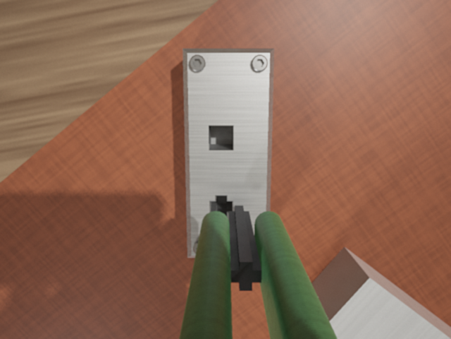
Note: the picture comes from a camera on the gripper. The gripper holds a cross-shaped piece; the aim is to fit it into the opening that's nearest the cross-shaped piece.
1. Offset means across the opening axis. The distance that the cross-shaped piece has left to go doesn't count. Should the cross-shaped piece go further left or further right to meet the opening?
left

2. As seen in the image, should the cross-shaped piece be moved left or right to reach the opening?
Left

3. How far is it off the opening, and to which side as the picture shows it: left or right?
6.5 mm to the right

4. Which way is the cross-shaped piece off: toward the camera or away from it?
Away from the camera, 1.7 mm.
